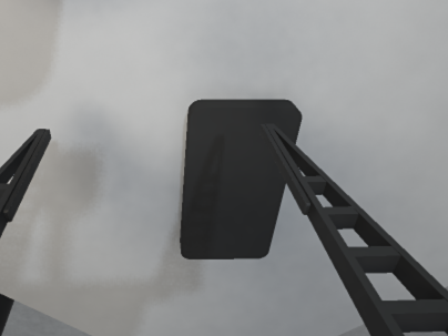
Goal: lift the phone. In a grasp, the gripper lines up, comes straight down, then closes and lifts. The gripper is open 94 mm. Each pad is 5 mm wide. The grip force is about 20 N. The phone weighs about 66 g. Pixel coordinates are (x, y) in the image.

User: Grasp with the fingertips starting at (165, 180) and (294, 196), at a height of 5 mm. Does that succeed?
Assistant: Yes
